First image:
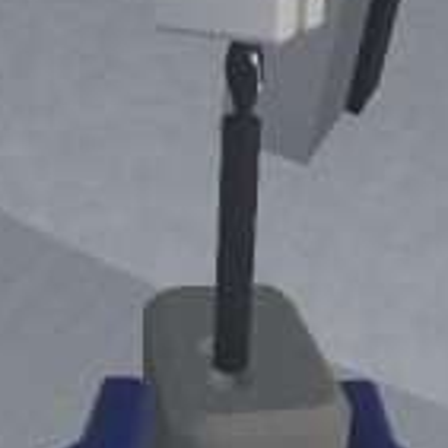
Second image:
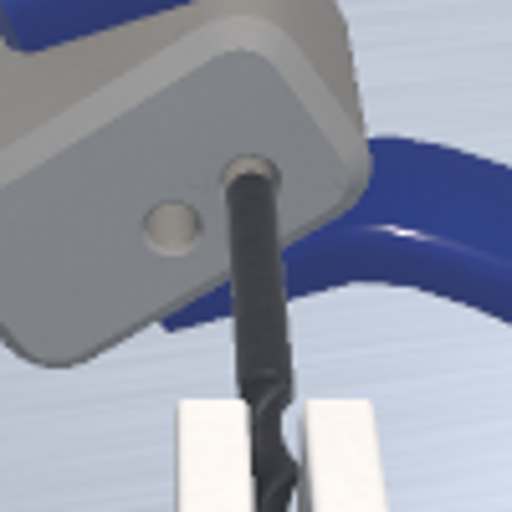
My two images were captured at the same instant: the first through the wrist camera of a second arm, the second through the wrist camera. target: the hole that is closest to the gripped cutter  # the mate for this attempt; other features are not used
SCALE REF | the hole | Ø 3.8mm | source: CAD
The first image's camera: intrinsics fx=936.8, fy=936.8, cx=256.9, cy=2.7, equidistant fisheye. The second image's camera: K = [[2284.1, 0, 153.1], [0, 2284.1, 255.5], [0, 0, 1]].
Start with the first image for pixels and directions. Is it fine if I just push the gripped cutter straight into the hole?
Yes. It's lined up and straight, so slide it straight in.

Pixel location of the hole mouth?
[230, 378]

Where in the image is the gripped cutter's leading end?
[230, 367]

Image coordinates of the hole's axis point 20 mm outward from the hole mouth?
[238, 197]

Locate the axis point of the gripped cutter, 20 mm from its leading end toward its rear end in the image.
[238, 183]

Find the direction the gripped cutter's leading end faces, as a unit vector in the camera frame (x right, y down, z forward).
[-0.05, 0.99, 0.15]

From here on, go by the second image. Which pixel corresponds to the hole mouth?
[250, 183]

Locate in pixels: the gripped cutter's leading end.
[250, 192]

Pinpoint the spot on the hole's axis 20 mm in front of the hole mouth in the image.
[261, 328]

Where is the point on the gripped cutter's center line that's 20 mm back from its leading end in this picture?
[262, 339]

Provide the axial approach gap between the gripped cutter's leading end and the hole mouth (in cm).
0.14

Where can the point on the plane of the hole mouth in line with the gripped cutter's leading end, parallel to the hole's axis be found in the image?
[250, 183]

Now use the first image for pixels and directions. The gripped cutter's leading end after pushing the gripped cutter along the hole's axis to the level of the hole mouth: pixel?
[230, 378]
